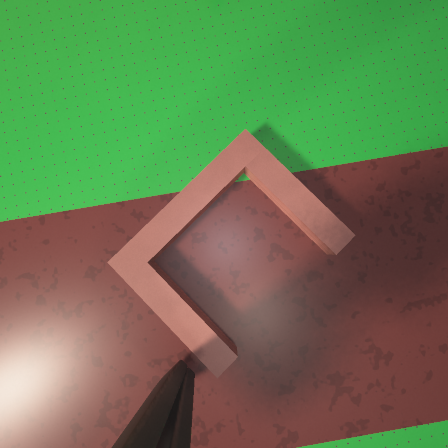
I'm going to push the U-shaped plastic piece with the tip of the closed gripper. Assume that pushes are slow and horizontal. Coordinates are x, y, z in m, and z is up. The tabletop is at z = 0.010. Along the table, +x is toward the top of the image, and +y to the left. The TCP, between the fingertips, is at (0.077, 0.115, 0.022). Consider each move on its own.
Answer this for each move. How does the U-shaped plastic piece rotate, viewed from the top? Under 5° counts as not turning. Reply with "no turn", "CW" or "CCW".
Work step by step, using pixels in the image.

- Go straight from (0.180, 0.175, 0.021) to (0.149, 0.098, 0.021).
Center of mass: (218, 235)
Path: (100, 232) to (202, 274)
Looking along the push, its line passes 0.031 m right of the center of mass.
Pushing on the right turns it counterclockwise.
Answer: CCW

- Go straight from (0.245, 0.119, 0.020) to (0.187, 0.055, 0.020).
Center of mass: (218, 235)
Path: (176, 148) to (259, 224)
Looking along the push, its line passes 0.027 m left of the center of mass.
Pushing on the left turns it clockwise.
Answer: CW

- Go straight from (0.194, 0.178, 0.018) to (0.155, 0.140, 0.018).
Center of mass: (218, 235)
Path: (98, 215) to (147, 265)
Looking along the push, its line passes 0.054 m right of the center of mass.
Pushing on the right turns it counterclockwise.
Answer: CCW

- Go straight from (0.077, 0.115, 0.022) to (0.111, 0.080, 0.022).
Center of mass: (218, 235)
Path: (177, 377) to (226, 327)
Looking along the push, its line passes 0.052 m right of the center of mass.
Pushing on the right turns it counterclockwise.
Answer: CCW

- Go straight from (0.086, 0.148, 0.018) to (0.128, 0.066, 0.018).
Center of mass: (218, 235)
Path: (134, 361) to (245, 302)
Looking along the push, its line passes 0.054 m right of the center of mass.
Pushing on the right turns it counterclockwise.
Answer: CCW

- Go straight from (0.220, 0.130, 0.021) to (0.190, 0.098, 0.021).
Center of mass: (218, 235)
Path: (160, 179) to (202, 219)
Looking along the push, its line passes 0.001 m left of the center of mass.
That leaves almost no lever to turn it.
Answer: no turn

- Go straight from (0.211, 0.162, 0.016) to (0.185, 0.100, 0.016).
Center of mass: (218, 235)
Path: (121, 192) to (201, 225)
Looking along the push, its line passes 0.002 m left of the center of mass.
That leaves almost no lever to turn it.
Answer: no turn

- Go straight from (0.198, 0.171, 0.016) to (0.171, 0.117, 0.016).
Center of mass: (218, 235)
Path: (108, 209) to (178, 244)
Looking along the push, its line passes 0.020 m right of the center of mass.
Pushing on the right turns it counterclockwise.
Answer: CCW
